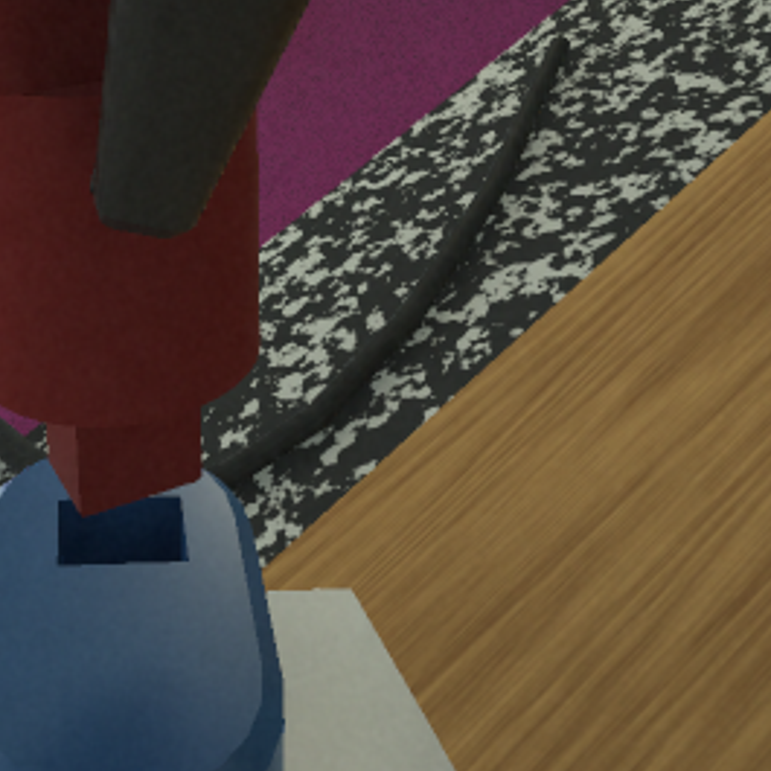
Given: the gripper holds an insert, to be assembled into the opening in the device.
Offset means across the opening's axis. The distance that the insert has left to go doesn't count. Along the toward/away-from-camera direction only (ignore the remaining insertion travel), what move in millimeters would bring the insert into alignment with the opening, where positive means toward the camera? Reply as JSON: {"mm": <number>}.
{"mm": -5.1}
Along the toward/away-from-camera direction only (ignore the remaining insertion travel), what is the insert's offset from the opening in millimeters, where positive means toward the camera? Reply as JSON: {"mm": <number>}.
{"mm": 5.1}
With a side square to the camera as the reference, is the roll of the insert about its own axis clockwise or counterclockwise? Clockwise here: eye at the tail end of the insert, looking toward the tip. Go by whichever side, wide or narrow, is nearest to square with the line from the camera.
Counterclockwise
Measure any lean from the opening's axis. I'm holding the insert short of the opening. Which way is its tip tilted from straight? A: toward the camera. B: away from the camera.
A
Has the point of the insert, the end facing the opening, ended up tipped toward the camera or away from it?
Toward the camera
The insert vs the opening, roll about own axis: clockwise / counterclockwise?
Counterclockwise
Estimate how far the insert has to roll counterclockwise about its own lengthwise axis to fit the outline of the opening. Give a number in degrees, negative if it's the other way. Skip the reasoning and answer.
-22
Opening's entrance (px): [121, 529]
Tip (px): [124, 473]
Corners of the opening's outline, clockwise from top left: [58, 499], [180, 495], [188, 561], [57, 565]
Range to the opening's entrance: 7.5 cm
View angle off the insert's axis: 53 deg
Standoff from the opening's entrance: 8.2 mm
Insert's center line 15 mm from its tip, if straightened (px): [115, 223]
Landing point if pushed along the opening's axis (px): [128, 596]
